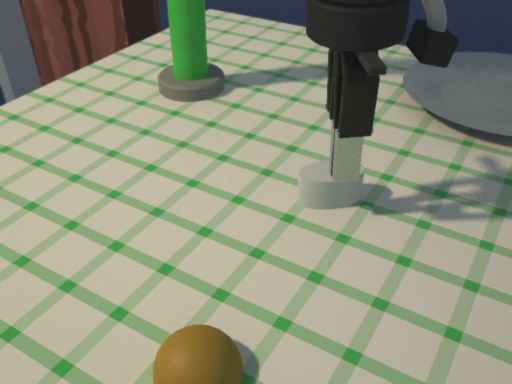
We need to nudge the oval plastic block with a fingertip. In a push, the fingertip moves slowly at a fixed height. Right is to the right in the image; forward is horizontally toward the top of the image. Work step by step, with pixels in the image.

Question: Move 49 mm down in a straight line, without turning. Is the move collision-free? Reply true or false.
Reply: Path of the gripper's tip: (343, 175) to (338, 218)
Height above the table: 42 mm to -7 mm
After 10 mm, a finger hits the oval plastic block at (329, 182).
Answer: false
